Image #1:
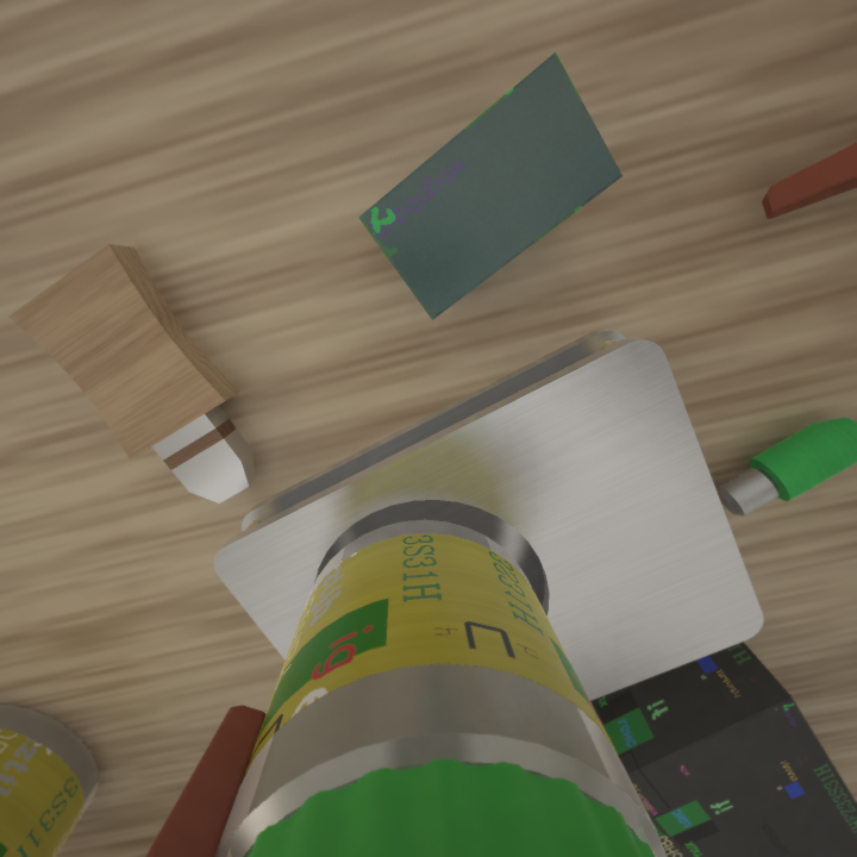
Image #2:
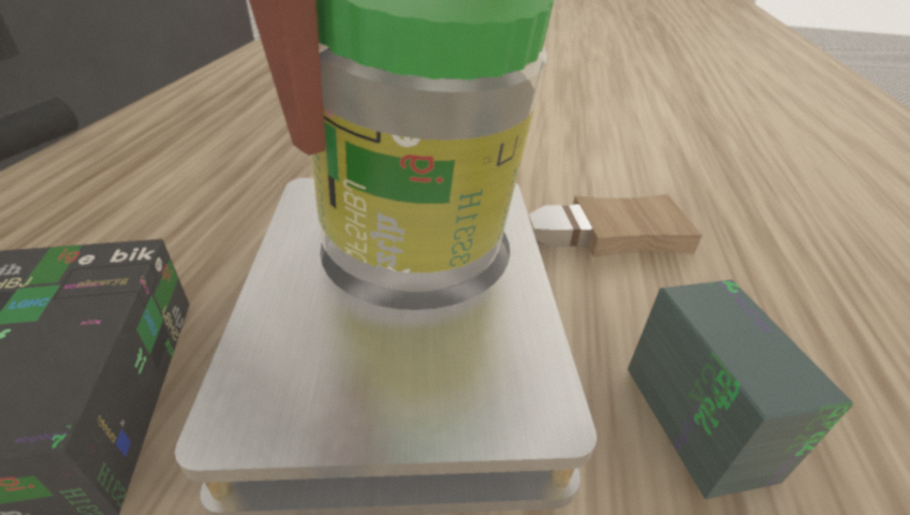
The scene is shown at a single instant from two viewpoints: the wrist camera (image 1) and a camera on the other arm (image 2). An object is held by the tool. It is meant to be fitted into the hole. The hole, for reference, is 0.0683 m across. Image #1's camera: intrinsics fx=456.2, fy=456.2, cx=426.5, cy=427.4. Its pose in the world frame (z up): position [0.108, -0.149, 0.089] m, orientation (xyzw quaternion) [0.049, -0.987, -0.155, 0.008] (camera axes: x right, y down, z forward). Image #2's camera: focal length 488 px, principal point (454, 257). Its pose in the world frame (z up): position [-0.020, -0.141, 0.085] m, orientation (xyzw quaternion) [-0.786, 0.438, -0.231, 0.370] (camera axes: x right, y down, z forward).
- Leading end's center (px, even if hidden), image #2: (411, 228)
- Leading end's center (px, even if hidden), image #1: (421, 625)
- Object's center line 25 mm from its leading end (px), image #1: (425, 693)
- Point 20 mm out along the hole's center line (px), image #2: (415, 196)
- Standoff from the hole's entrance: 4 mm
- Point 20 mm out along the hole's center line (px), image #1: (431, 661)
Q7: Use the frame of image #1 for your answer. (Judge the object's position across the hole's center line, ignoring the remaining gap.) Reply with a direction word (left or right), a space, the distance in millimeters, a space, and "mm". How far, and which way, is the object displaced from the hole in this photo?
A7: left 3 mm
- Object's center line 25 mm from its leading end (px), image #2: (416, 171)
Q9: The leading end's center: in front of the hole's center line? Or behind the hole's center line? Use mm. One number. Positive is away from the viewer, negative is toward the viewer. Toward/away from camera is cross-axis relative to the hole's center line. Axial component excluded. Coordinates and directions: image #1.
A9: +3
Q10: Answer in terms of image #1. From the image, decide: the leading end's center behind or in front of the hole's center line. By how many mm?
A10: 3 mm behind
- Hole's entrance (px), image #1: (430, 606)
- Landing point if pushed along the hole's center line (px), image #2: (412, 237)
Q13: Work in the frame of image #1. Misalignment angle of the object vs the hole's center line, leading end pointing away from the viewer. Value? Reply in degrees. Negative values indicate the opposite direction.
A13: +6
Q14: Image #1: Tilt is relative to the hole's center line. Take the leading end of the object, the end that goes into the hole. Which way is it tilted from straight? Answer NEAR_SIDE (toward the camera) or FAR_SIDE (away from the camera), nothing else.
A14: FAR_SIDE
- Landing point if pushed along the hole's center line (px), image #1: (421, 615)
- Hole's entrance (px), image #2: (416, 243)
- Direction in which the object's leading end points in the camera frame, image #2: [-0.12, 0.72, 0.69]
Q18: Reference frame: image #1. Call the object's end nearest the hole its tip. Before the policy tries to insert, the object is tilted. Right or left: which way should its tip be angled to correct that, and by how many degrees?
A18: Right, 3 degrees
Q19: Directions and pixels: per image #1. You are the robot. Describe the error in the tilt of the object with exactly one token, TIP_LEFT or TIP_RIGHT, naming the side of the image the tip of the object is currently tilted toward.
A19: TIP_LEFT
